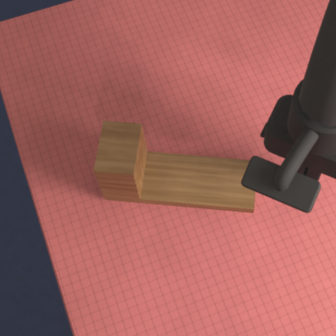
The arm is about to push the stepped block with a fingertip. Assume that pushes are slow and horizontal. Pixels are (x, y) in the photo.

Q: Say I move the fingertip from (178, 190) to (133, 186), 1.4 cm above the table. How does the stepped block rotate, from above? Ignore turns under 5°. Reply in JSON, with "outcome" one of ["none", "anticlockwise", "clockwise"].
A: {"outcome": "clockwise"}
